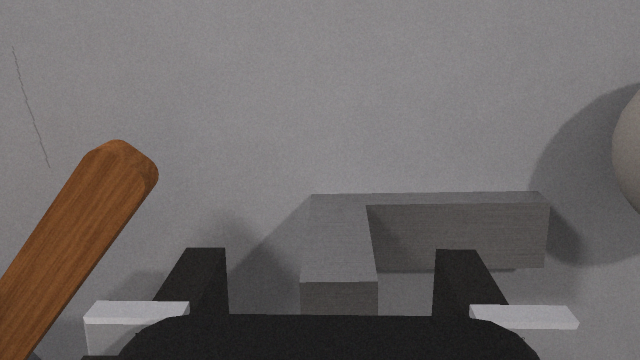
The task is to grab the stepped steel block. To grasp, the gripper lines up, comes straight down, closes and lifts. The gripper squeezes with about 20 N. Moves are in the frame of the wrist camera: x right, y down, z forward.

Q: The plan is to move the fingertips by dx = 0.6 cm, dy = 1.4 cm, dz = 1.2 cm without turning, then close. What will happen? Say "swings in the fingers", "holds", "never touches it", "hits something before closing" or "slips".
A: holds

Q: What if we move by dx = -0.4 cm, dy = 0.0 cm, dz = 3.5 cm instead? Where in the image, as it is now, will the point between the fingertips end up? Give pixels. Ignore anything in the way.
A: [317, 264]

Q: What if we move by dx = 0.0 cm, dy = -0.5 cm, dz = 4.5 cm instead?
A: [327, 248]

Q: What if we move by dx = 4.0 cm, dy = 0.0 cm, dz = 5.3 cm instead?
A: [425, 257]
